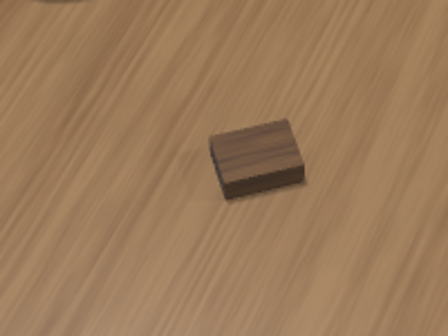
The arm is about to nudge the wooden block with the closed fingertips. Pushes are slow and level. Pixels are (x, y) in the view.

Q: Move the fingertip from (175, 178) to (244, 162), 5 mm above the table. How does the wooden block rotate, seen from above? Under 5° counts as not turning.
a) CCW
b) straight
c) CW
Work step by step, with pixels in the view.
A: In the view, it goes mostly right.
The center of mass is at (256, 159).
The push's line passes through the center of mass.
Pushing right, through the center of mass, slides it with almost no turn.
Answer: b
